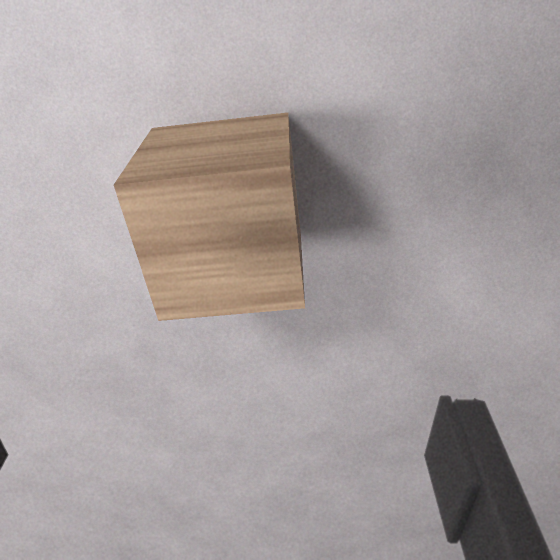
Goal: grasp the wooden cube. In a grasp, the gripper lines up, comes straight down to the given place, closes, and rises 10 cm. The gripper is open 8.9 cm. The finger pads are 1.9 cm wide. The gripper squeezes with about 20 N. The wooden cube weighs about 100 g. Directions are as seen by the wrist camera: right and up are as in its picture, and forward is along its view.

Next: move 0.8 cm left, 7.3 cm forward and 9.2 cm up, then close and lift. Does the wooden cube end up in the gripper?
No
